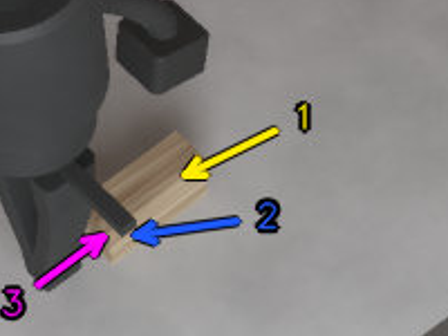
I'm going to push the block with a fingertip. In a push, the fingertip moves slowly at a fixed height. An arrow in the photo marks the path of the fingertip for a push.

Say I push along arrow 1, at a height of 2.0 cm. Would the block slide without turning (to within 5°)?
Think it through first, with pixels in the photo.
The push goes from (275, 130) to (185, 174).
In the photo, it goes mostly left.
The center of mass is at (144, 197).
The push's line passes through the center of mass.
Pushing left, through the center of mass, slides it with almost no turn.
Answer: Yes.
